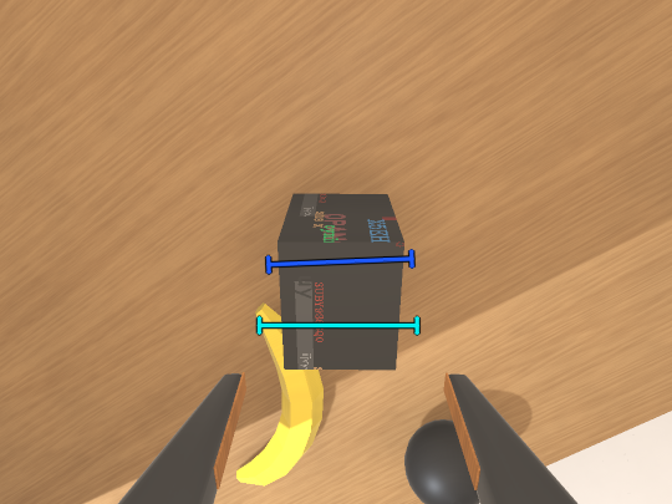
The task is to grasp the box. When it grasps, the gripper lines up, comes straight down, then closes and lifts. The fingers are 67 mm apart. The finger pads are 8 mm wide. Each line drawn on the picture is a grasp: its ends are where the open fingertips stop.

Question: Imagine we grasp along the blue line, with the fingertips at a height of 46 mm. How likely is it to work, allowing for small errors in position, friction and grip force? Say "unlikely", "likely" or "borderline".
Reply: likely
